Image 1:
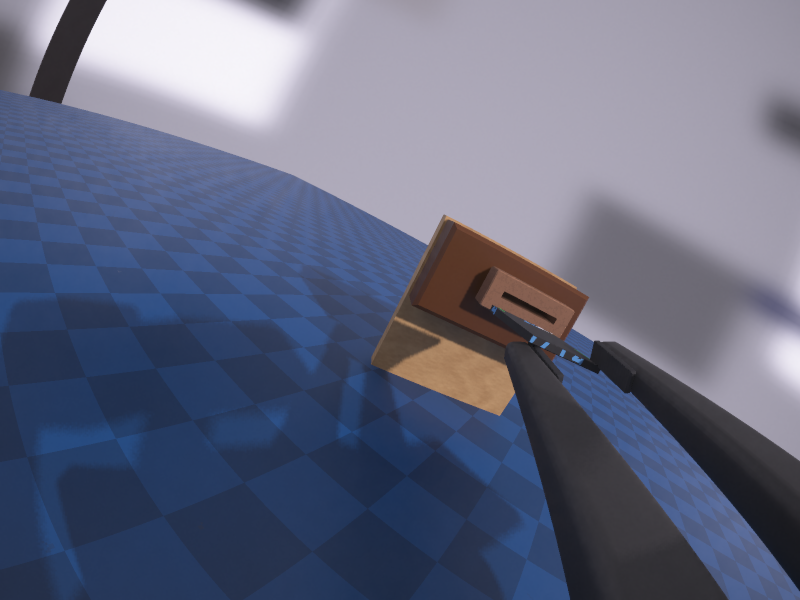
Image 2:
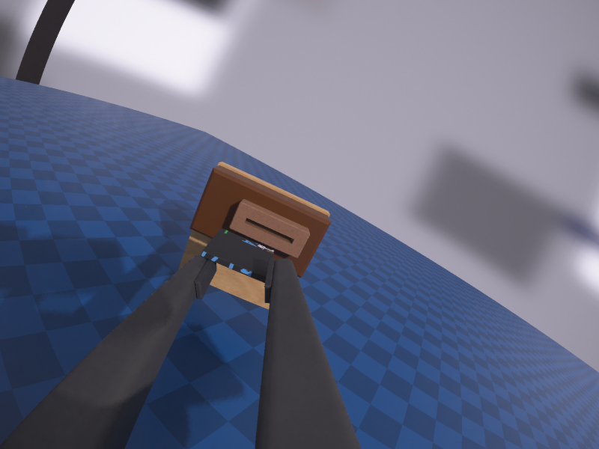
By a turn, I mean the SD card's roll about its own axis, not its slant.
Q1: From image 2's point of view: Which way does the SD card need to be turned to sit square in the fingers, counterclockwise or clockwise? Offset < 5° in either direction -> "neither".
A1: Counterclockwise

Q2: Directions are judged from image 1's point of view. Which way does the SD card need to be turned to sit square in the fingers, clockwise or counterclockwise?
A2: Counterclockwise

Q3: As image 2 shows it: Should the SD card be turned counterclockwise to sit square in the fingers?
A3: Yes

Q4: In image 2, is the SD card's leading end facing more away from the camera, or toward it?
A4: Away

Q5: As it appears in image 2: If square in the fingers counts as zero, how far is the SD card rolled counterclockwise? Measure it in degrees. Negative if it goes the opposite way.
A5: -23
